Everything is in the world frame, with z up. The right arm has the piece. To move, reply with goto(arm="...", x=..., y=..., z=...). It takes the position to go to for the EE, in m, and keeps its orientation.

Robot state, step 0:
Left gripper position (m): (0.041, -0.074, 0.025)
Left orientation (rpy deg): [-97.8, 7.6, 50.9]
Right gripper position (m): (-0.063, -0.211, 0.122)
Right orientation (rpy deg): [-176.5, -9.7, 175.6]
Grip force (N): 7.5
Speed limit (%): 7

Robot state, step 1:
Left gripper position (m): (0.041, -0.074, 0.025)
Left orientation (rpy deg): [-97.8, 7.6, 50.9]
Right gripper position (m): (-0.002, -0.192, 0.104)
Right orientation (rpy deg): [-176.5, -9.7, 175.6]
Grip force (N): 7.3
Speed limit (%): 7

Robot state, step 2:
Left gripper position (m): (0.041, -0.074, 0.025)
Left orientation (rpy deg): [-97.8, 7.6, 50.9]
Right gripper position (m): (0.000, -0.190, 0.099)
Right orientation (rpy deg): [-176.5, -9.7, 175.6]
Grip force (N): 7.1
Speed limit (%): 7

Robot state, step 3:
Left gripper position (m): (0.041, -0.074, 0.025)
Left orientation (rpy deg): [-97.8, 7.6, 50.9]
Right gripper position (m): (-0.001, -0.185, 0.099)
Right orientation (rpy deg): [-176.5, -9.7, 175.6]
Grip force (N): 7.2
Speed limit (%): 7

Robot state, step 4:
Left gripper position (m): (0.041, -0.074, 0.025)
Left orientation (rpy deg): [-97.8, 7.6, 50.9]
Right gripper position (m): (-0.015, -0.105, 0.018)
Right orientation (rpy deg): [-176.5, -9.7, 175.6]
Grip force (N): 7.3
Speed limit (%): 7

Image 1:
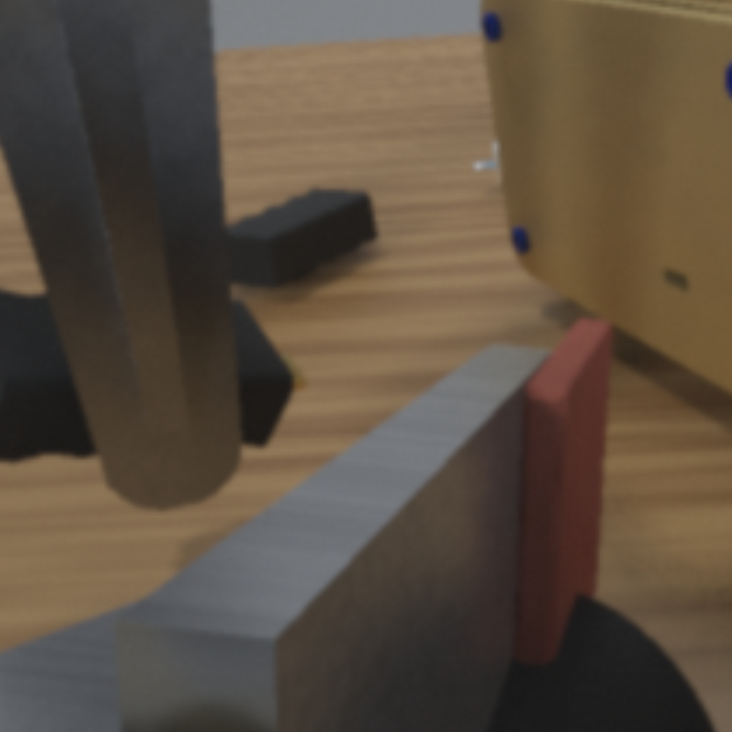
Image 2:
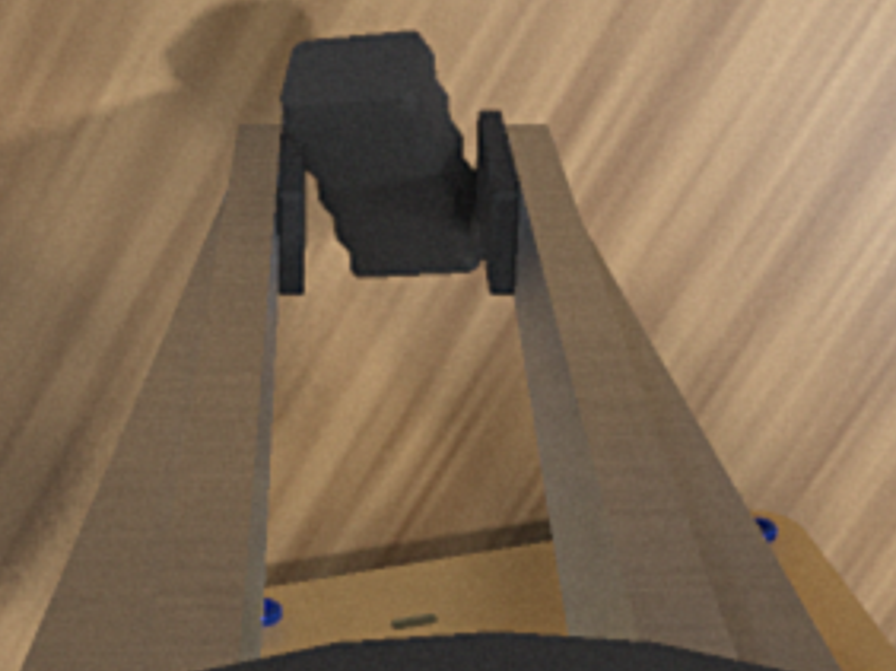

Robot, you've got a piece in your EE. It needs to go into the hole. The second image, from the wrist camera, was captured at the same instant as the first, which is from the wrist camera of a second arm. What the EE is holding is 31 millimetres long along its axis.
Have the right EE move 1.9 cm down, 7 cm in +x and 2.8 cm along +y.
goto(arm="right", x=0.055, y=-0.077, z=-0.001)

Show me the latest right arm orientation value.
[-176.5, -9.7, 175.6]
